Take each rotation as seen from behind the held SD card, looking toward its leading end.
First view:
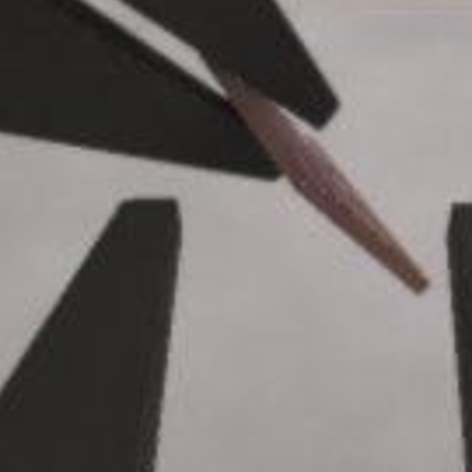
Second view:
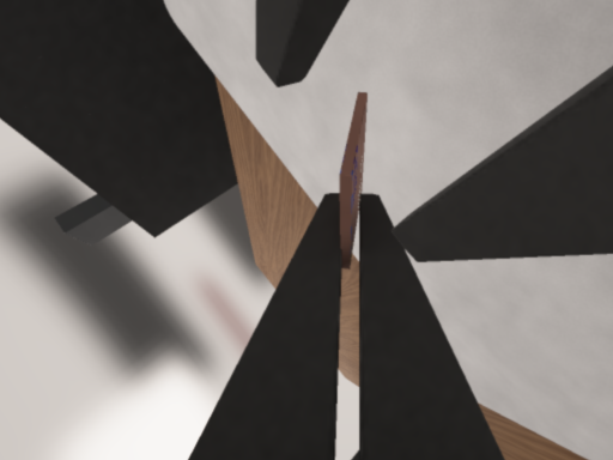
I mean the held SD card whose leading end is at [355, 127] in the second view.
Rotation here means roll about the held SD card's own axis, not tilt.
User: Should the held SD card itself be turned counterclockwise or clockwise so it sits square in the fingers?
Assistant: clockwise

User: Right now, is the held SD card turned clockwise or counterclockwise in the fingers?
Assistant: counterclockwise
